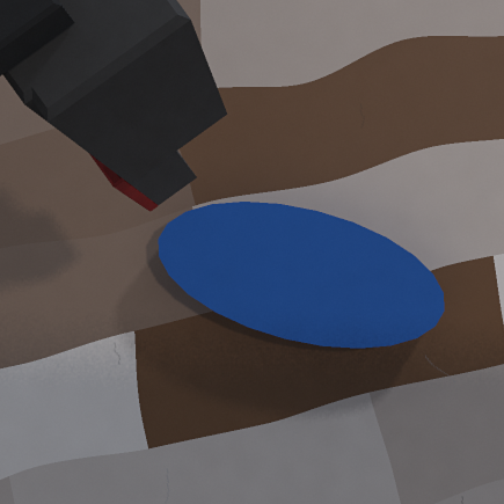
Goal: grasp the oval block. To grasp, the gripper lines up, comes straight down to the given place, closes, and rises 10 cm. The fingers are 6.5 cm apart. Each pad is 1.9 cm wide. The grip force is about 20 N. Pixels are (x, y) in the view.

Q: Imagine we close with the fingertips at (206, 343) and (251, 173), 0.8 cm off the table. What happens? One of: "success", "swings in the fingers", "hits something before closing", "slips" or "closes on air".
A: success
